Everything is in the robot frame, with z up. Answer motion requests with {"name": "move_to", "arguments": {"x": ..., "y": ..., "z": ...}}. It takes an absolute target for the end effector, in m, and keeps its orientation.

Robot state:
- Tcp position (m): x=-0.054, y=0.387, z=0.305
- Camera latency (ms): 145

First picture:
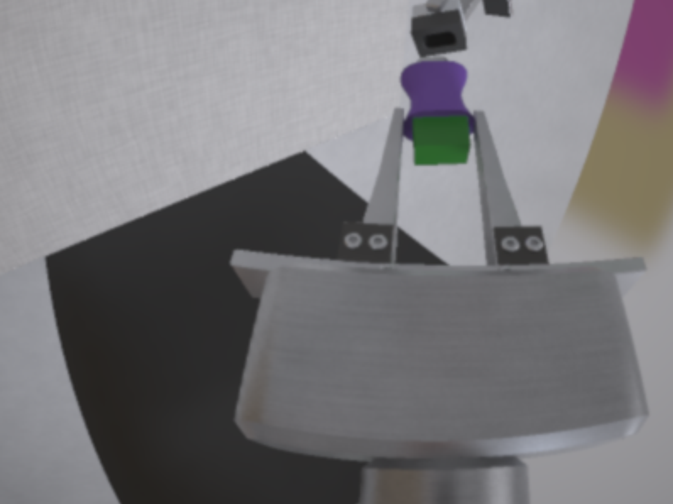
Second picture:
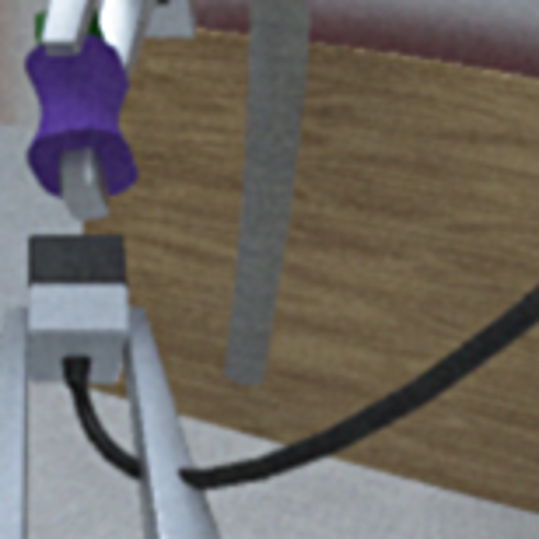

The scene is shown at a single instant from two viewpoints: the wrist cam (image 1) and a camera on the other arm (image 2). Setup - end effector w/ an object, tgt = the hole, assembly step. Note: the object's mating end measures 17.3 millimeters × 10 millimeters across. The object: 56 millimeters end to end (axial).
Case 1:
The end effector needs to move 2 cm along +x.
{"name": "move_to", "arguments": {"x": -0.034, "y": 0.387, "z": 0.305}}
